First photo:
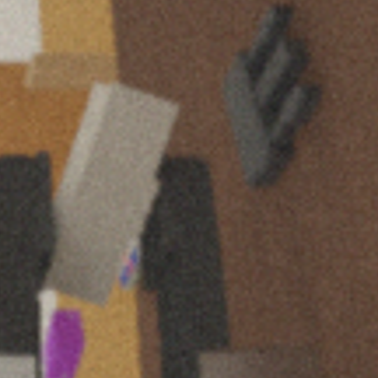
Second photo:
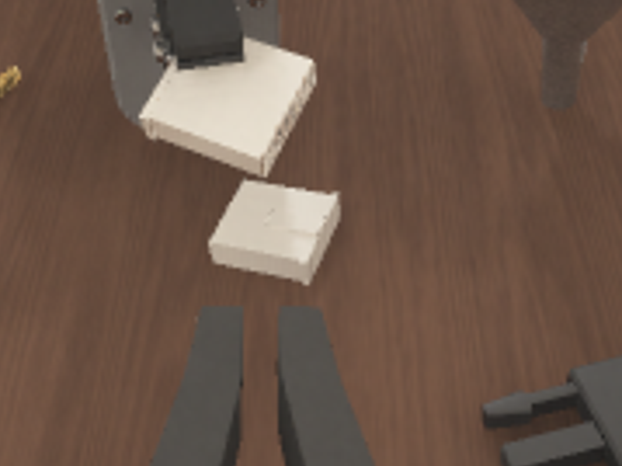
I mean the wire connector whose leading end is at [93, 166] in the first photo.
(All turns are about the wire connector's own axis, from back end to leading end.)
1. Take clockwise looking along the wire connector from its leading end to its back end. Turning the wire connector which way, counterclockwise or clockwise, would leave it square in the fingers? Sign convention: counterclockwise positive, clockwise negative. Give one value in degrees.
-18
